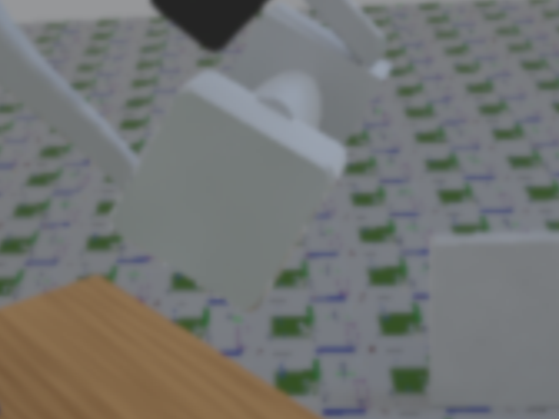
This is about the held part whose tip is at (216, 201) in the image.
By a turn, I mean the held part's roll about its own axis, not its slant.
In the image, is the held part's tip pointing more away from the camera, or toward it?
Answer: Toward
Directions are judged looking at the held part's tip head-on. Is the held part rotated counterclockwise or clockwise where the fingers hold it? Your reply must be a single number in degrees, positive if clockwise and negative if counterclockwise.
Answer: -15
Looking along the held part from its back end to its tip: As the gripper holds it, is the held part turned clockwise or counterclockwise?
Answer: Clockwise
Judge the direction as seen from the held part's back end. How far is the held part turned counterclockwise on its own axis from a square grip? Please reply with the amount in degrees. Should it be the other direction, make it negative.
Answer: -15
